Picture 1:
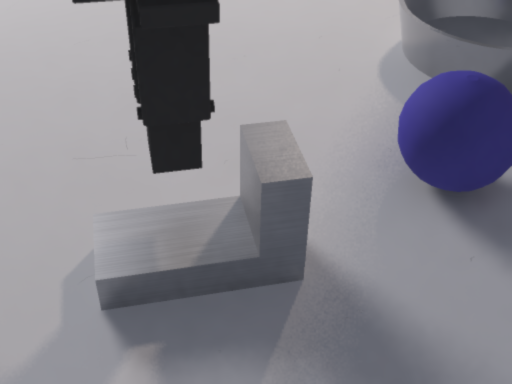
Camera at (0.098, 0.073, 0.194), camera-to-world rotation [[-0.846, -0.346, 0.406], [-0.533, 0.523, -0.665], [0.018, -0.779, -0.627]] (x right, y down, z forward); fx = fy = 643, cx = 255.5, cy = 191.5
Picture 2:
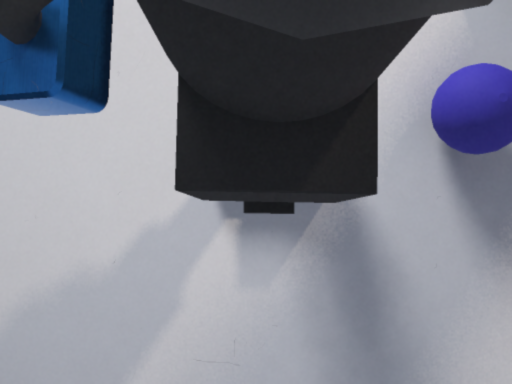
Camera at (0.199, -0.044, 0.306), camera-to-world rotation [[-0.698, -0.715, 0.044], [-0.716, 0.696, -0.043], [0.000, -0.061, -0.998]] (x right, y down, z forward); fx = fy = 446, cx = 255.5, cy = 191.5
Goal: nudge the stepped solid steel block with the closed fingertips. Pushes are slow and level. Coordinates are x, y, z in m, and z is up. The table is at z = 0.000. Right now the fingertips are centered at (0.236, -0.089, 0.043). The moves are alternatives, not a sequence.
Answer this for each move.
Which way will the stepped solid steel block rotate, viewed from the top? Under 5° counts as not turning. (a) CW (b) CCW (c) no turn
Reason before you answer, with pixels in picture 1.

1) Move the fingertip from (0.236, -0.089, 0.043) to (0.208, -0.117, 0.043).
Center of mass: (221, 227)
Path: (174, 154) to (269, 144)
Looking along the push, its line passes 0.019 m left of the center of mass.
Pushing on the left turns it clockwise.
Answer: a

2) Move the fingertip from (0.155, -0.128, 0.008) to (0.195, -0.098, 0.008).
Center of mass: (221, 227)
Path: (388, 238) to (269, 244)
Looking along the push, its line passes 0.001 m left of the center of mass.
That leaves almost no lever to turn it.
Answer: c
